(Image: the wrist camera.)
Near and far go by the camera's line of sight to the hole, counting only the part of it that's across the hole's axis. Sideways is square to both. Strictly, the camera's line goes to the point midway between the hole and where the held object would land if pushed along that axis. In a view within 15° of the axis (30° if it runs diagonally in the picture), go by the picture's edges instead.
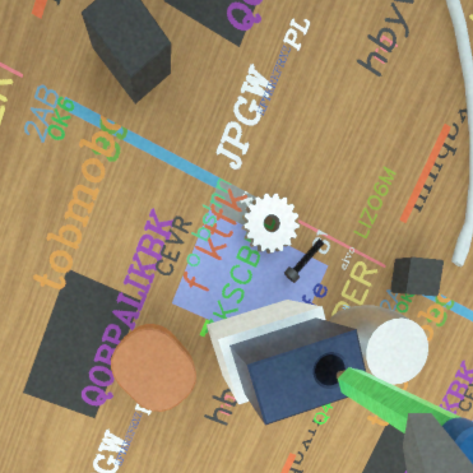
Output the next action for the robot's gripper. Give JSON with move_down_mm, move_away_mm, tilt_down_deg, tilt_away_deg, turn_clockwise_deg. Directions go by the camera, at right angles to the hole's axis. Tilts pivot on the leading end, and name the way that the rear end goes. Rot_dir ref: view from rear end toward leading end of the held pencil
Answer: {"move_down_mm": 0.3, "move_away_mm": 0.0, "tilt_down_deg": 0, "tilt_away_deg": 0, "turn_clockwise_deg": 0}
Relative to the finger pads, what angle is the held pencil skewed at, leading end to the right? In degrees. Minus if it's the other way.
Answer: -9.5
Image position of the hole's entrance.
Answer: (331, 370)
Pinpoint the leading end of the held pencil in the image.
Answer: (337, 373)
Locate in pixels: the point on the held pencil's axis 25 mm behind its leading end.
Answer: (362, 387)
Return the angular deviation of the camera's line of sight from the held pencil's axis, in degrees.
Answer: 21.7
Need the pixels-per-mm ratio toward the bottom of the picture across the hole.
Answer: 2.6
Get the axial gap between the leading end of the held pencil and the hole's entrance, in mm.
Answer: 7.6
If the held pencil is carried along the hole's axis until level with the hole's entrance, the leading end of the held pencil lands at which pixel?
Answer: (331, 370)
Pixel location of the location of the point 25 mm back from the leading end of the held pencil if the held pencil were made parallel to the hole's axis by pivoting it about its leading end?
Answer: (361, 387)
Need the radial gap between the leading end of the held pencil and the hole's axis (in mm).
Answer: 0.3
